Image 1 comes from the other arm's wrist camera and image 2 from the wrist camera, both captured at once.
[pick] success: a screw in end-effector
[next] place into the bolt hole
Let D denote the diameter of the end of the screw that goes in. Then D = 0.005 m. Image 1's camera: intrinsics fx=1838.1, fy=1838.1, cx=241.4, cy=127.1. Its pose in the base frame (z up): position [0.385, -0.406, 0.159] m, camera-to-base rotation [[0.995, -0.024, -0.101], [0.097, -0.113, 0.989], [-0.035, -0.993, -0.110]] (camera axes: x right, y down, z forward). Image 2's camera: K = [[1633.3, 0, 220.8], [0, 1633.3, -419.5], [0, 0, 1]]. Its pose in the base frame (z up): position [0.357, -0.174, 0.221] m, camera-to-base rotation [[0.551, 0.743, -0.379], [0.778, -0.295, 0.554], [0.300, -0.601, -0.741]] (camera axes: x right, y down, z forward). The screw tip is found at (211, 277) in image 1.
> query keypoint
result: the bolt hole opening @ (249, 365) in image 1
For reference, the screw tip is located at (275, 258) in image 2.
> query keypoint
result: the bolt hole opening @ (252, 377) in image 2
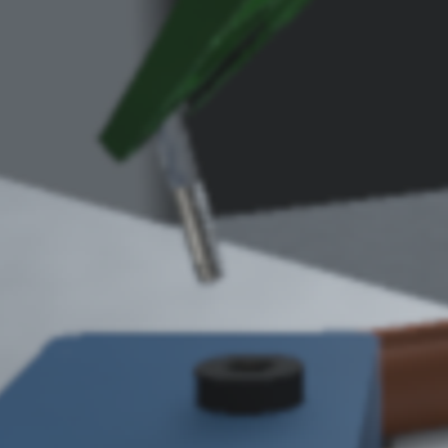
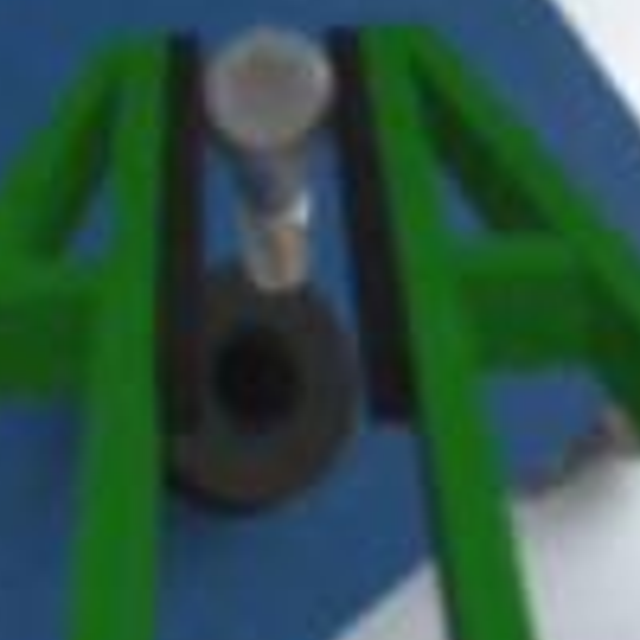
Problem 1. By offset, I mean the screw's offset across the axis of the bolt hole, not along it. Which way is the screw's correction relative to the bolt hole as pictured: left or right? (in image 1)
Right

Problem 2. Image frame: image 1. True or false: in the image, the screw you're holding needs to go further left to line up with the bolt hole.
False

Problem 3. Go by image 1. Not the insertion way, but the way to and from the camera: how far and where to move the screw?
1.0 mm closer to the camera

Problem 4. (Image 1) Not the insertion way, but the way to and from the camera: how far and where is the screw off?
1.0 mm too far from the camera

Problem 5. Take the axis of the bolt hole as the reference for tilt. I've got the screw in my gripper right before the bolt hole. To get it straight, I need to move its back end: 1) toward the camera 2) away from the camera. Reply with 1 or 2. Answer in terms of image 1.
2

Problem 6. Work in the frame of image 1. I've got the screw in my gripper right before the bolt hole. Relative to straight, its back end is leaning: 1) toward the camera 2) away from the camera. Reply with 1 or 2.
1

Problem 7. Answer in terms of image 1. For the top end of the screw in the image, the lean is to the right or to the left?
left
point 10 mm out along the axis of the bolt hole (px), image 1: (246, 304)
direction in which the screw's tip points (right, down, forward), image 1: [0.25, 0.90, 0.36]
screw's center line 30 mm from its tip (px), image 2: (267, 108)
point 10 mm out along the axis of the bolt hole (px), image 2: (294, 345)
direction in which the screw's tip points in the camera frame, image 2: [0.04, 0.62, 0.78]
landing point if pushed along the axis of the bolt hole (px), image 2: (218, 310)
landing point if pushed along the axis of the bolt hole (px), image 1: (215, 365)

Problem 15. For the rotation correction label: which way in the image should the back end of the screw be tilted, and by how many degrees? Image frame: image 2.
Right, 20°

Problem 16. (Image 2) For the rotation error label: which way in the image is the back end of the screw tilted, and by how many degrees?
Left, 20°
